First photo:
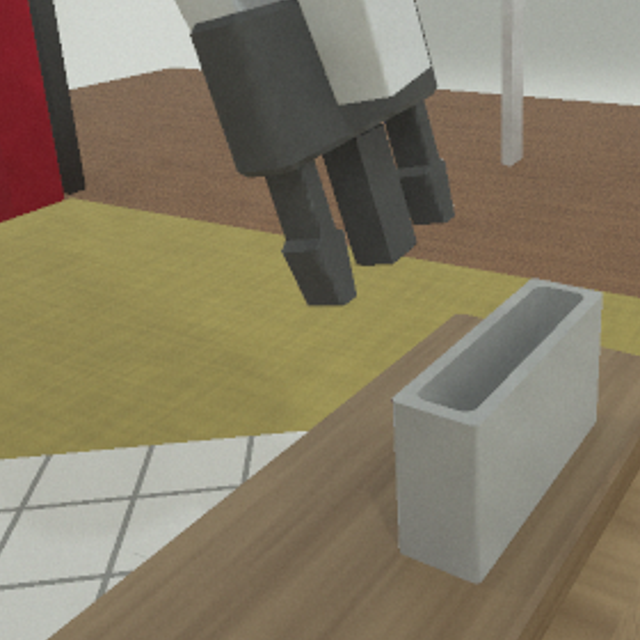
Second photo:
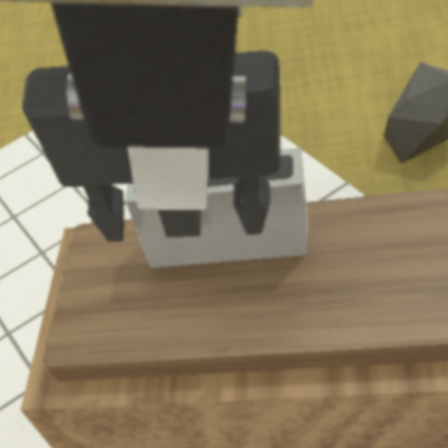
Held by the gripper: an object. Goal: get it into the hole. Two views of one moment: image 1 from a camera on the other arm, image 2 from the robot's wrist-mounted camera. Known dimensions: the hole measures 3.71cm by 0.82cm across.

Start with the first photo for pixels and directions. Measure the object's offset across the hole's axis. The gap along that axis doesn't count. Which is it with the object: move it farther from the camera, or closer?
Move it closer to the camera, 14.4 mm.
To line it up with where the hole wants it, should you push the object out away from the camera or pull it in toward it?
Pull in
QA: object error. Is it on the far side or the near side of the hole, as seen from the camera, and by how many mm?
Far side, 14.4 mm
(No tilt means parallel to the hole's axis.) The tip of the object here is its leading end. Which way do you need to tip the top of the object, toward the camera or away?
toward
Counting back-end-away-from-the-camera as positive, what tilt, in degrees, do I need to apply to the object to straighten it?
-2 degrees
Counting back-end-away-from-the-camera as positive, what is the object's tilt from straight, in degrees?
2 degrees
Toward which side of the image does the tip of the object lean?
Right
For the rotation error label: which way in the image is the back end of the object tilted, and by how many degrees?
Left, 13°
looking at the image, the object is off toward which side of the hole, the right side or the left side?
the left side
